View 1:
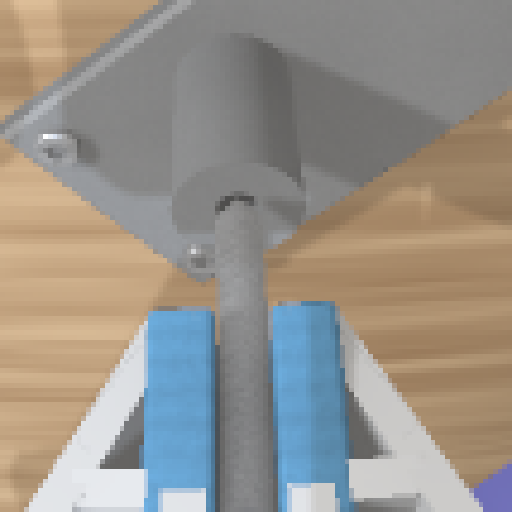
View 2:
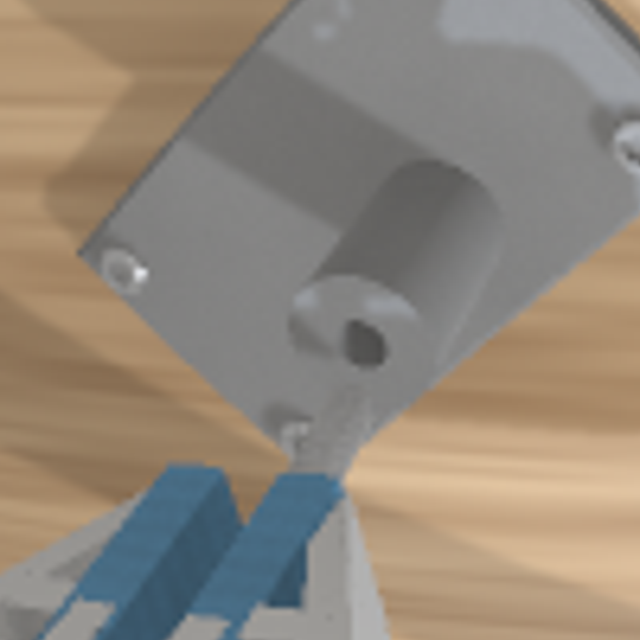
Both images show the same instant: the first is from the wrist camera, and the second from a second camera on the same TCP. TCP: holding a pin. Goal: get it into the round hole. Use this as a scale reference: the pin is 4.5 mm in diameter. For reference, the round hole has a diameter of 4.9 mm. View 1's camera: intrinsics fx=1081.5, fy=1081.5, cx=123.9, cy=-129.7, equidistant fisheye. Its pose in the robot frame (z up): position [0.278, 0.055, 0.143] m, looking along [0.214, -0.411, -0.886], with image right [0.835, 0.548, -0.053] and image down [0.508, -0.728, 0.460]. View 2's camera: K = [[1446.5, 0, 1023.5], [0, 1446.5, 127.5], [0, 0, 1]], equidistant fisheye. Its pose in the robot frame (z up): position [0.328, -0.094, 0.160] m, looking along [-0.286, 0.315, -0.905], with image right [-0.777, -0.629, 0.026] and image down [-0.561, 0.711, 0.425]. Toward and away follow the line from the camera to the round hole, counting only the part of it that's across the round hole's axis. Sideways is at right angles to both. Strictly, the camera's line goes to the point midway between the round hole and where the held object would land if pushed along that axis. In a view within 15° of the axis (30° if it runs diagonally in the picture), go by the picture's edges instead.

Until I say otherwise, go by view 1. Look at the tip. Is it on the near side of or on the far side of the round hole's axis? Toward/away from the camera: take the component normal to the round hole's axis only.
Near side
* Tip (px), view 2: (361, 388)

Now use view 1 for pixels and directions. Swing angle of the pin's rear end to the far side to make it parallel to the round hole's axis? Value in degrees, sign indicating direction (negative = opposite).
+3

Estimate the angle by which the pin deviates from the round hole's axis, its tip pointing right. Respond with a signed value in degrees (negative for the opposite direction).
0
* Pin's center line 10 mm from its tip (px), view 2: (321, 463)
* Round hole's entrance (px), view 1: (238, 210)
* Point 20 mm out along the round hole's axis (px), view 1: (243, 363)
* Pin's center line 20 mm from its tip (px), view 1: (243, 353)
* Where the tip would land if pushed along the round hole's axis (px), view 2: (368, 374)

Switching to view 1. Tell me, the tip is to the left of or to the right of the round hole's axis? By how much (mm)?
0 mm
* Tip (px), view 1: (238, 203)
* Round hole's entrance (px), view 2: (361, 345)
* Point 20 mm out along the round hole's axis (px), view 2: (273, 488)
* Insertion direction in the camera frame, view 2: [-0.03, -0.42, 0.90]
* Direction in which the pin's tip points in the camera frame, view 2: [-0.02, -0.47, 0.88]
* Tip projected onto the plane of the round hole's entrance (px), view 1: (237, 189)

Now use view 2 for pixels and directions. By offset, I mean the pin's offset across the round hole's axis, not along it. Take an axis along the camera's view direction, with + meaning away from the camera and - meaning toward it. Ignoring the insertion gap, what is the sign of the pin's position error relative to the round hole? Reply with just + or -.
+
